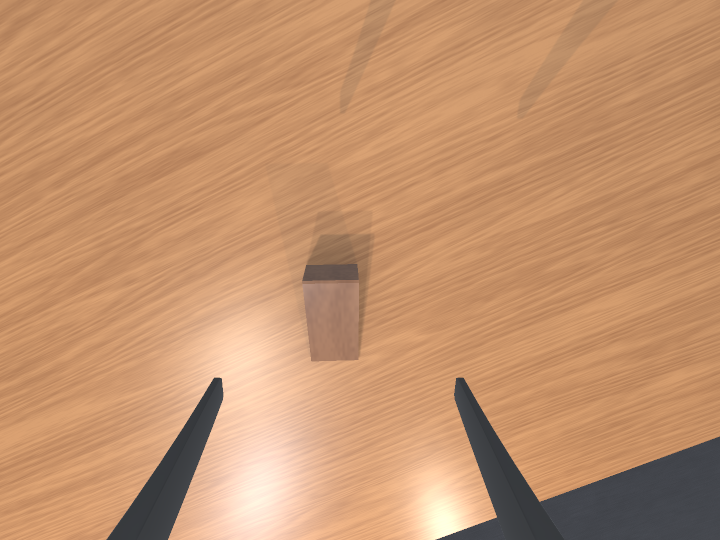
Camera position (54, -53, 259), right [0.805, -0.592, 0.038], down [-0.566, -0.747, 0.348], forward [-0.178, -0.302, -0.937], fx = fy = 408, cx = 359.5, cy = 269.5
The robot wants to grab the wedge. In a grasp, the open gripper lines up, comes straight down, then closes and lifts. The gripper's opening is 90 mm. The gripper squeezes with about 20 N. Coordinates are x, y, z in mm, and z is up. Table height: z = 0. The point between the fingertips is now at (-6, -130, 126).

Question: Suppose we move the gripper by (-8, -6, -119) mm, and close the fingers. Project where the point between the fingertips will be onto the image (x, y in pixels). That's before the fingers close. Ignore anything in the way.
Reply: (337, 288)

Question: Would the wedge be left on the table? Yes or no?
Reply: No

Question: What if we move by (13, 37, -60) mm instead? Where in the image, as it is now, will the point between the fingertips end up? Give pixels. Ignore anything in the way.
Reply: (316, 248)

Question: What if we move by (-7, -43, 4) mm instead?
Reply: (389, 469)

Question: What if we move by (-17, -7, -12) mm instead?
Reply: (318, 400)

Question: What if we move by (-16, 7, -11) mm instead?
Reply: (298, 379)

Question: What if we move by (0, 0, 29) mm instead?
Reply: (339, 442)

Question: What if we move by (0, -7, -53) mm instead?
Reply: (348, 332)

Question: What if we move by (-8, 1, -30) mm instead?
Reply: (325, 354)
